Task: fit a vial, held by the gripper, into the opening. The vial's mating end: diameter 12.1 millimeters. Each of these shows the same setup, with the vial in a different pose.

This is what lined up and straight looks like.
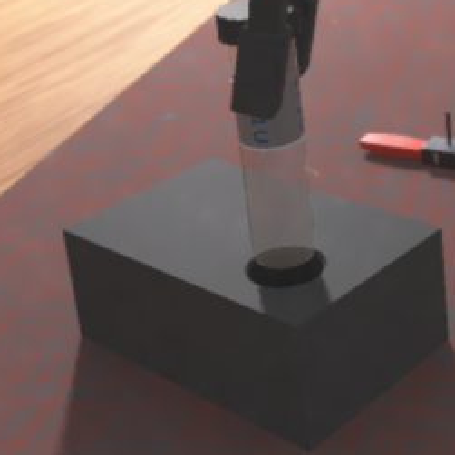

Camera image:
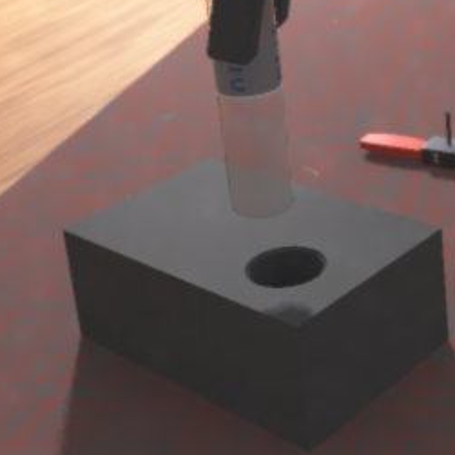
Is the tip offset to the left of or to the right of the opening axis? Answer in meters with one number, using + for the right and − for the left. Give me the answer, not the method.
-0.0030
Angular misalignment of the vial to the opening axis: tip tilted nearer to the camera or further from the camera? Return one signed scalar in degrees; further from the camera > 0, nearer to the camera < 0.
0
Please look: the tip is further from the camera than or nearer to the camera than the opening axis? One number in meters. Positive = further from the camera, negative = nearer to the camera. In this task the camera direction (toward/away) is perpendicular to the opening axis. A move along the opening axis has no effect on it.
0.0036
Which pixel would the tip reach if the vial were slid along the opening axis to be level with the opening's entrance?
(269, 259)
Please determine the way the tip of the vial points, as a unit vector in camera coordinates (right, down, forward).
[0.08, 0.95, 0.29]

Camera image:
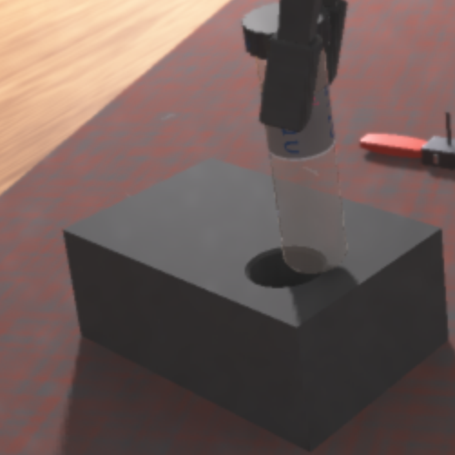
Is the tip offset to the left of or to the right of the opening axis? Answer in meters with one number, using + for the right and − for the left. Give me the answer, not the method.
0.0058
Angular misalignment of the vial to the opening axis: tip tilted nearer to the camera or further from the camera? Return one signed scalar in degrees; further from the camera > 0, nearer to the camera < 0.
5
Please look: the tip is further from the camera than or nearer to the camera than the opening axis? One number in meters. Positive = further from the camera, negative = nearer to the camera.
-0.0016
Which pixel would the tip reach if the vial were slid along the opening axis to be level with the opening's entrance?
(317, 266)
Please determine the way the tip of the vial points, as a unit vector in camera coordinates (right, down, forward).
[0.10, 0.93, 0.37]

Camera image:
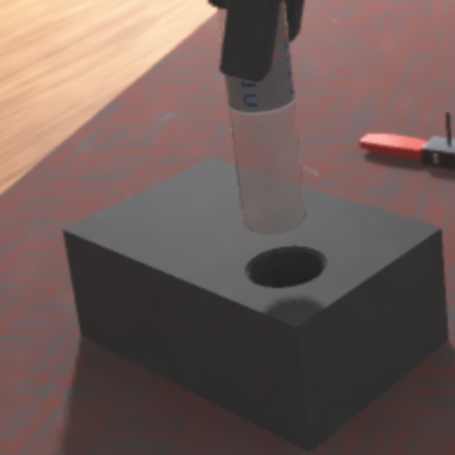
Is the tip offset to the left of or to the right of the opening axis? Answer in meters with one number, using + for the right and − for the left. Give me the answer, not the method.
-0.0011
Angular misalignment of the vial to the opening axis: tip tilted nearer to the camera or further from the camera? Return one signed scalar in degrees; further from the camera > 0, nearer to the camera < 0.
0
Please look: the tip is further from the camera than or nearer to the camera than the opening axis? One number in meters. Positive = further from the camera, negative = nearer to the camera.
0.0012
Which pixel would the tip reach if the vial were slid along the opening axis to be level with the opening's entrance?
(279, 264)
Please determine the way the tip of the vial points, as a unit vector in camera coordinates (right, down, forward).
[0.08, 0.95, 0.29]
